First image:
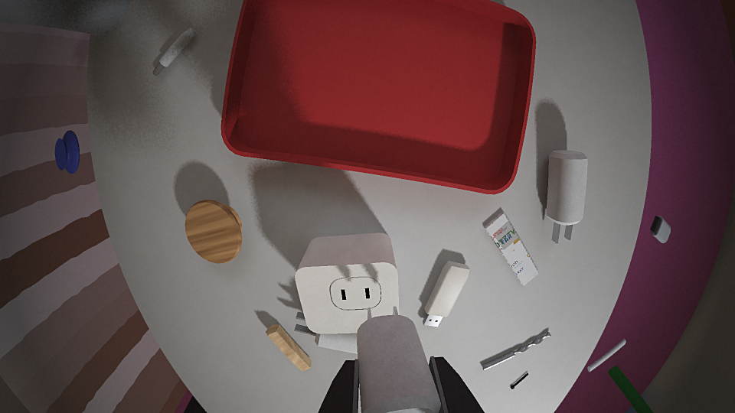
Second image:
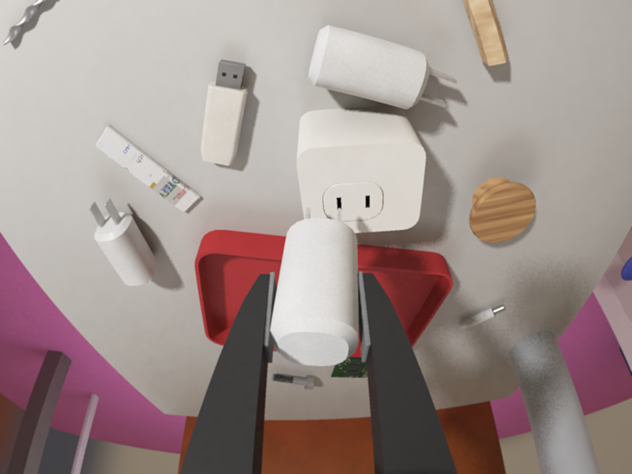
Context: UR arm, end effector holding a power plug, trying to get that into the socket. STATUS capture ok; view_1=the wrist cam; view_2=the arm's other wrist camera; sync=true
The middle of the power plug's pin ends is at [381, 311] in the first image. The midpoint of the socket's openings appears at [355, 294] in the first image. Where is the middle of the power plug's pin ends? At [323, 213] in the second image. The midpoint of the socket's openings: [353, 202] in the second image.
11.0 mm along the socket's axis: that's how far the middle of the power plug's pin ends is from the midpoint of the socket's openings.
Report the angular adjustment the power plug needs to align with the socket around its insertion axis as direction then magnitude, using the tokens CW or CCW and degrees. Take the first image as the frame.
CCW 5

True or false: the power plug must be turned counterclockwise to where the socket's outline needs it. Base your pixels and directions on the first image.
True

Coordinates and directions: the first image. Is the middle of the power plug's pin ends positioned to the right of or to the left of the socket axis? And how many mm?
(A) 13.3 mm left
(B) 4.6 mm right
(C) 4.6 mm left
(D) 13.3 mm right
D

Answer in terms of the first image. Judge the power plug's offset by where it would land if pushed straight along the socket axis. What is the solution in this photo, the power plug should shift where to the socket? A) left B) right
A

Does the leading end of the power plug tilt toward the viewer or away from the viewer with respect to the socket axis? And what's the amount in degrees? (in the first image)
0 degrees

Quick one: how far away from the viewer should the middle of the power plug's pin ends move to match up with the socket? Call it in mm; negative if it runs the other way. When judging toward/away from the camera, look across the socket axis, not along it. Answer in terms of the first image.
-3.1

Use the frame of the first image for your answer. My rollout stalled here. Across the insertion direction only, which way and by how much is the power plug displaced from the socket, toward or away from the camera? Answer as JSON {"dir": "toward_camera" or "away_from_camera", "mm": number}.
{"dir": "away_from_camera", "mm": 3.1}
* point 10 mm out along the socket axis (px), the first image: [354, 305]
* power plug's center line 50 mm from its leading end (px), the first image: [397, 393]
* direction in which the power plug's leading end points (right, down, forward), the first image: [-0.07, -0.28, 0.96]
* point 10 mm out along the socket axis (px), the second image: [355, 217]
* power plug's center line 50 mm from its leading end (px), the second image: [316, 314]
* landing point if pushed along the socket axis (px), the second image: [323, 197]
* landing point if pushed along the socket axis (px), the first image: [380, 298]

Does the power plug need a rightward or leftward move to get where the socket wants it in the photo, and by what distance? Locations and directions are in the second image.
Rightward, 13.0 mm

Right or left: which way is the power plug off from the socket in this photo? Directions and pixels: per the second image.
It's off to the left.
